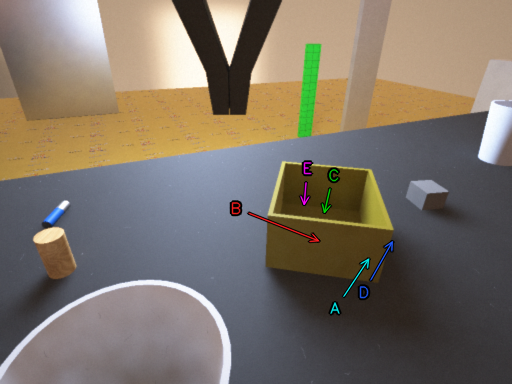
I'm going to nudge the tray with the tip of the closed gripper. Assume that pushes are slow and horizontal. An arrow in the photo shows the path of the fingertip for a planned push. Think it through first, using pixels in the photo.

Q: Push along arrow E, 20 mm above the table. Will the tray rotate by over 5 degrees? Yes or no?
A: Center of mass: (322, 218)
Path: (306, 182) to (304, 204)
Looking along the push, its line passes 20 mm right of the center of mass.
Pushing on the right turns it counterclockwise.
Answer: Yes
